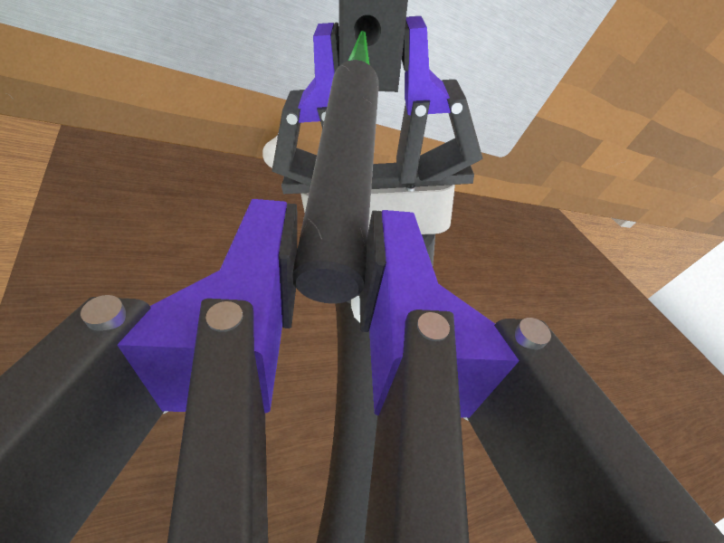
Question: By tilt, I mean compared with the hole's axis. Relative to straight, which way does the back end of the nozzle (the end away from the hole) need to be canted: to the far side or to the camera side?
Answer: Camera side

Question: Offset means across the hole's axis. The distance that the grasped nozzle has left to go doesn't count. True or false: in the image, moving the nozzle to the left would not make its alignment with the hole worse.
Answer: False

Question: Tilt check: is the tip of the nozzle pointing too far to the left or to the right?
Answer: right

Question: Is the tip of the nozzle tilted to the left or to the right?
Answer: The tip is tilted to the right.

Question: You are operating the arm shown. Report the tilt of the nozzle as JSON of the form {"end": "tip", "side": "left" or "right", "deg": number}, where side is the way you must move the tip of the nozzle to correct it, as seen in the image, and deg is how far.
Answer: {"end": "tip", "side": "left", "deg": 3}
